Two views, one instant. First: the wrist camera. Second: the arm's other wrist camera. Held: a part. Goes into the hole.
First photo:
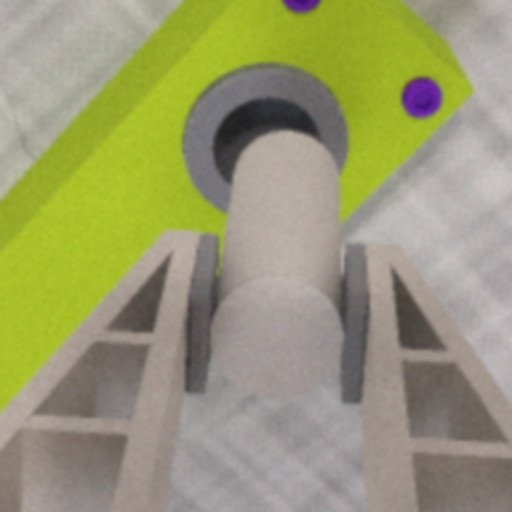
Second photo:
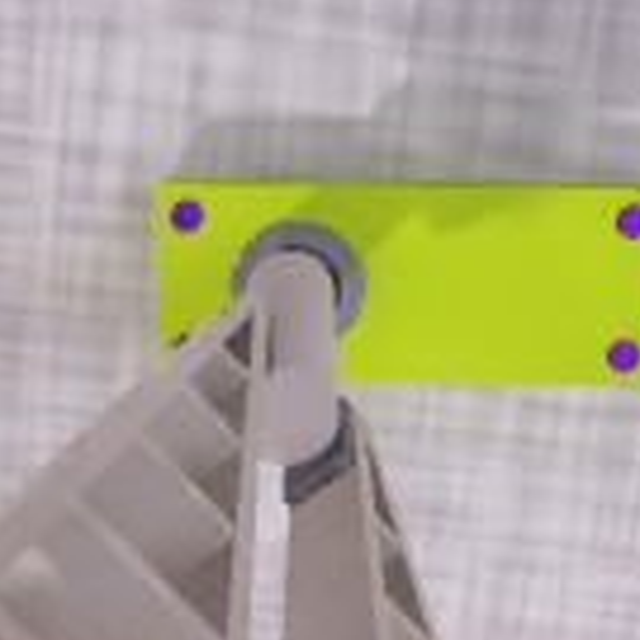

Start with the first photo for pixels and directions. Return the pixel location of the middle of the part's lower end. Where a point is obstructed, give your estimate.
[286, 181]
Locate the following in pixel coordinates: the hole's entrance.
[266, 148]
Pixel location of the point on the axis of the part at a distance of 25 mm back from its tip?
[282, 250]
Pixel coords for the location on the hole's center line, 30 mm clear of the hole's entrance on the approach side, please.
[294, 251]
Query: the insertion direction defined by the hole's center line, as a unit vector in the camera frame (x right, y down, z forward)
[-0.13, -0.52, 0.84]
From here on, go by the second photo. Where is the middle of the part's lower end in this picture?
[290, 291]
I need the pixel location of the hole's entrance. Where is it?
[297, 289]
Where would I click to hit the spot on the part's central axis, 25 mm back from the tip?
[287, 346]
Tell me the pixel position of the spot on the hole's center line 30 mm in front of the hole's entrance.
[293, 316]
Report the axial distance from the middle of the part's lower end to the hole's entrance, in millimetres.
10.7
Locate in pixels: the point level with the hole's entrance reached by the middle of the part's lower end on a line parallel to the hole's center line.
[291, 283]
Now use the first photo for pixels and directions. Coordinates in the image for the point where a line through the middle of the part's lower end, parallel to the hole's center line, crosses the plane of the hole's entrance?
[276, 147]
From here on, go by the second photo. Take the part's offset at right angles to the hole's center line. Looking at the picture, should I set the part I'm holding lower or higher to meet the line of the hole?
lower
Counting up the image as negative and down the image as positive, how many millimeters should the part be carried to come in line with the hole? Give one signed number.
+1.0 mm
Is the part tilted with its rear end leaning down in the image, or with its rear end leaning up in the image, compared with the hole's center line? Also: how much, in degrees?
11° down
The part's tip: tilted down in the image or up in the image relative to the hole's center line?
Up
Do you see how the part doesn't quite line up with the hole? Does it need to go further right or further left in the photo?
It needs to go further right.
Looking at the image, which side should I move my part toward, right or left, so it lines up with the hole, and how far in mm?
Right, 0.9 mm
